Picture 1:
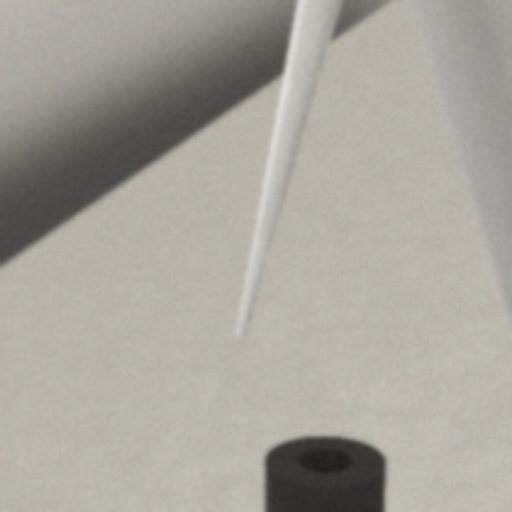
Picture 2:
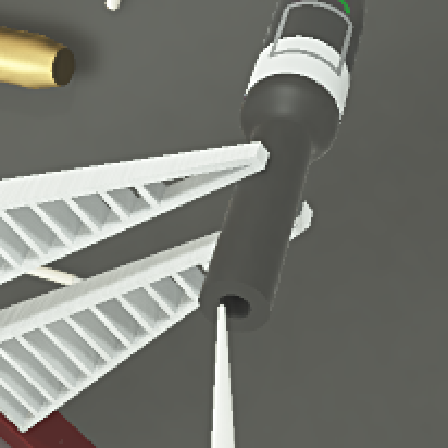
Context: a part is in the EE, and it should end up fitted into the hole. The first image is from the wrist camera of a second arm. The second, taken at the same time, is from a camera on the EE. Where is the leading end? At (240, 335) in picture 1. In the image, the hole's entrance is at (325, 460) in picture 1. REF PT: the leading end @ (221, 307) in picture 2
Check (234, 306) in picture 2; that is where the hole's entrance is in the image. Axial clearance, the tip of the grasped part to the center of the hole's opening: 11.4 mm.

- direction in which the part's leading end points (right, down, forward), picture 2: [0.00, -0.80, 0.60]
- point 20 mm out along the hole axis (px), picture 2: (208, 393)
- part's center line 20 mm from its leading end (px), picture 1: (283, 155)
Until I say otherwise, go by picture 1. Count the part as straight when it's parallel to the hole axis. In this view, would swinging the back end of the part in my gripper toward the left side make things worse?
No
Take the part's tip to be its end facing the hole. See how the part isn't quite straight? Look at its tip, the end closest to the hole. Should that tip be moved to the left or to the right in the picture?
Right
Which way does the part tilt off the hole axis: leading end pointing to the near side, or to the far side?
near side
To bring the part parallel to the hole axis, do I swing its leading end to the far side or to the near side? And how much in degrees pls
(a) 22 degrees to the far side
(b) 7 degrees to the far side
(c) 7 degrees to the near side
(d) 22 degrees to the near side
b
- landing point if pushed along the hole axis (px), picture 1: (240, 432)
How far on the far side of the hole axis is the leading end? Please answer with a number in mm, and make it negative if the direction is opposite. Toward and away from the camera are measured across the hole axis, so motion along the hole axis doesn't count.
7.2
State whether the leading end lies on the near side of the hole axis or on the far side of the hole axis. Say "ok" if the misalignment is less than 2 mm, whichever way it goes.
far side
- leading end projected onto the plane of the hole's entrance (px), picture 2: (236, 259)
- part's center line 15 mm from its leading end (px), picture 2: (222, 385)
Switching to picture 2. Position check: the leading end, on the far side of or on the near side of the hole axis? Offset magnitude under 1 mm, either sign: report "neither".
near side
